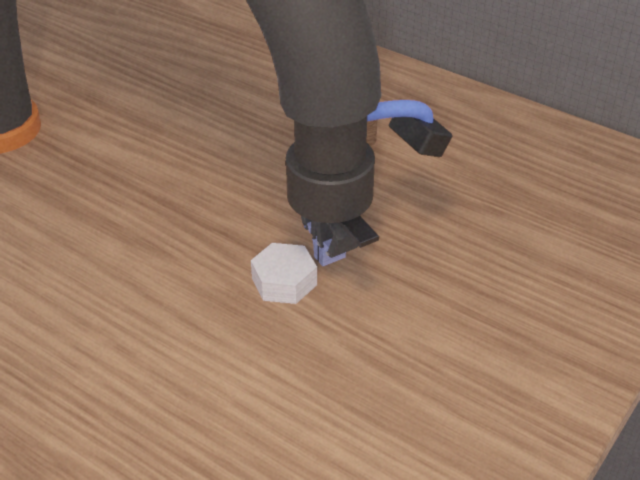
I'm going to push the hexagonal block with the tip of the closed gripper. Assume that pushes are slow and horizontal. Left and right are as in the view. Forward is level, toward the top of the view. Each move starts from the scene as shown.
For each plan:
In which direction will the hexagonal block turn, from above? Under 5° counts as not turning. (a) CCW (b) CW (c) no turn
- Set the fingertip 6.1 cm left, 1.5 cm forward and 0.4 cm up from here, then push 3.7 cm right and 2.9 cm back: b
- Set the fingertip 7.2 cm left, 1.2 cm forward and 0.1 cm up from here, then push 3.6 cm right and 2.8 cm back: b
